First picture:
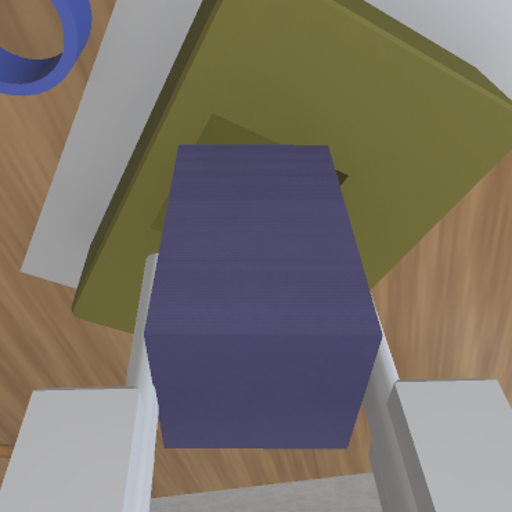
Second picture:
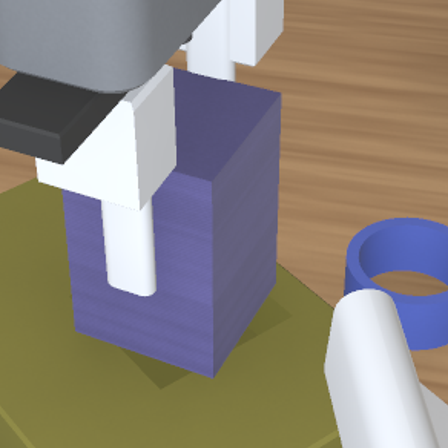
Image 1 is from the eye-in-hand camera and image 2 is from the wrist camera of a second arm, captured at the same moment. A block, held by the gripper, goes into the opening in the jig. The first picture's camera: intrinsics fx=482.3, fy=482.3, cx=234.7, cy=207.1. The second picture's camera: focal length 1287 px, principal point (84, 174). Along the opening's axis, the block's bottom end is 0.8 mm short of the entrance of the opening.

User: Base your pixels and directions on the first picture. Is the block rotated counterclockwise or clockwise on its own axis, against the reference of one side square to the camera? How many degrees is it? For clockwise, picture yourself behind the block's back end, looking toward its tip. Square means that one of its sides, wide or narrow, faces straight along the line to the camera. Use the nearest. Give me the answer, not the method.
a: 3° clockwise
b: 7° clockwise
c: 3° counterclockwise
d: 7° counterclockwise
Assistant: a
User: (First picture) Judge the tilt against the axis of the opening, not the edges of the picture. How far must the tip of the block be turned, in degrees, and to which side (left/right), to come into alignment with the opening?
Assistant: 2 degrees, left
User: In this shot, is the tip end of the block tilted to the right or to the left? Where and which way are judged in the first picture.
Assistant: It's tilted to the right.
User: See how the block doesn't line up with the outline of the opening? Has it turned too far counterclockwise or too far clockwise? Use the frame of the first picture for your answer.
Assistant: counterclockwise
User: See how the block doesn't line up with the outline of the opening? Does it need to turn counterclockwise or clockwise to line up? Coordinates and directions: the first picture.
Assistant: clockwise
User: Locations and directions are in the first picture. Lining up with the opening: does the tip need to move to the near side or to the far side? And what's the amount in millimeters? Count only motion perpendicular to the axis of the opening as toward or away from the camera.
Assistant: Far side, 0.1 mm
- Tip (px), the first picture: (251, 203)
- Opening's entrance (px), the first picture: (246, 202)
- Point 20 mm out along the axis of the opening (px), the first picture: (250, 260)
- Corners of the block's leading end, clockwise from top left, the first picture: (178, 144), (328, 145), (312, 253), (186, 253)
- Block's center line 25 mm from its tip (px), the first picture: (254, 279)
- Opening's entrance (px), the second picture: (178, 305)
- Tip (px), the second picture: (176, 307)
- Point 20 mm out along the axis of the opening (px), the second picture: (175, 237)
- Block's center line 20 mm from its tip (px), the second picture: (174, 237)
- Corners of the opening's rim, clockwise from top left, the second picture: (68, 295), (194, 232), (293, 316), (160, 389)
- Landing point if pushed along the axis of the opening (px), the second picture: (177, 309)
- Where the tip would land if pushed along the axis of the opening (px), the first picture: (251, 201)
